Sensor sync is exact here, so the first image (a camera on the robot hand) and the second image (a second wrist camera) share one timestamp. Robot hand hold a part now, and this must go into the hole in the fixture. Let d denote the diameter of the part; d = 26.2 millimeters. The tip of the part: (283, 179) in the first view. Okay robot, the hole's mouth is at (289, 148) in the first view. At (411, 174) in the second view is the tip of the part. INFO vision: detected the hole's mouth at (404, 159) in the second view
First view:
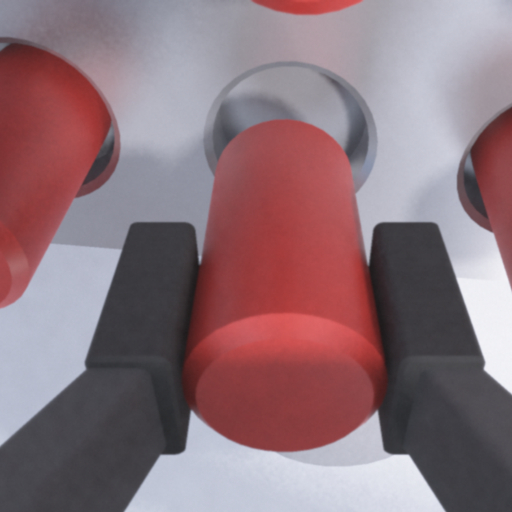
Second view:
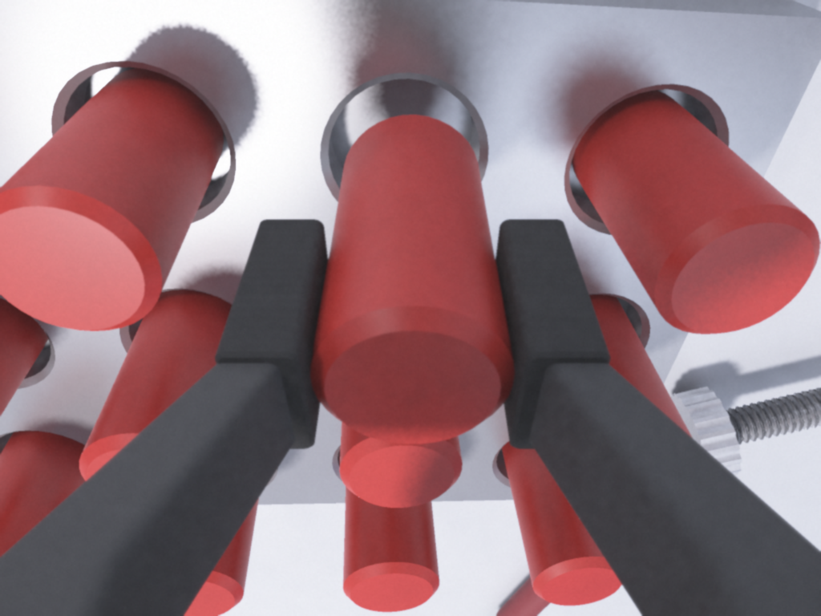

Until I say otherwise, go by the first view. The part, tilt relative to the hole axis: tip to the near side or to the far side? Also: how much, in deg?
far side, 3°
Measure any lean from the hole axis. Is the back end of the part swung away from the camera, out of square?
No
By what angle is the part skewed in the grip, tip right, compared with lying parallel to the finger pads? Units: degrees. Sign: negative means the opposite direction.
0
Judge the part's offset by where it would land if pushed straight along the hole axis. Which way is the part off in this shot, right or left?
It's off to the left.
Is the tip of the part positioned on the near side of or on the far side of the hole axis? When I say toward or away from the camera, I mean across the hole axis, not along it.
far side
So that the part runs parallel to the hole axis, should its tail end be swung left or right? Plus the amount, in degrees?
left, 3°
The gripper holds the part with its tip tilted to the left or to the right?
The tip is tilted to the left.
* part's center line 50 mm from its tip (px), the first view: (284, 373)
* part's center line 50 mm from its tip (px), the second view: (412, 366)
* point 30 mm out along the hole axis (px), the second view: (414, 236)
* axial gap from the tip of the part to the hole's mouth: 9.6 mm
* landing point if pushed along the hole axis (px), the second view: (408, 153)
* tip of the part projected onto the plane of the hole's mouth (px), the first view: (286, 153)
